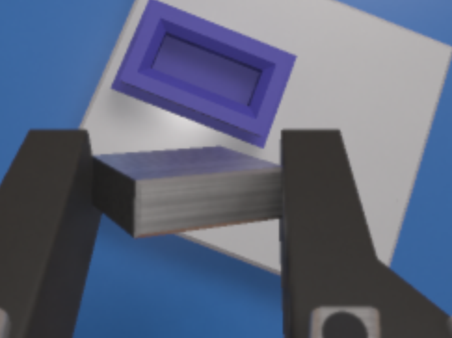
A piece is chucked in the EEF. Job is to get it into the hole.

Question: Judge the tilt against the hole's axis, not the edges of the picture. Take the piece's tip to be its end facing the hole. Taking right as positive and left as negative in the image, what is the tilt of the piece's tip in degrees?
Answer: -22°

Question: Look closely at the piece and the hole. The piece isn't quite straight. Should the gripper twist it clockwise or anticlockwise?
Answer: clockwise

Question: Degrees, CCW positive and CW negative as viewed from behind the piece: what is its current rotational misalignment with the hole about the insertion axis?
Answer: 23°

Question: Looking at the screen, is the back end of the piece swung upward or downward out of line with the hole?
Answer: downward

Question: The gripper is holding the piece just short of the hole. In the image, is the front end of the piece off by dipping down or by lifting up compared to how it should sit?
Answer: up

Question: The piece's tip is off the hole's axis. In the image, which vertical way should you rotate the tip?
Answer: Down

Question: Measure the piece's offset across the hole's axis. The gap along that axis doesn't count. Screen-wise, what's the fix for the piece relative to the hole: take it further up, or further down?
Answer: Take it further up on the screen.

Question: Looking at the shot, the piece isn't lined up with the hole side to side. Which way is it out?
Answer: Left
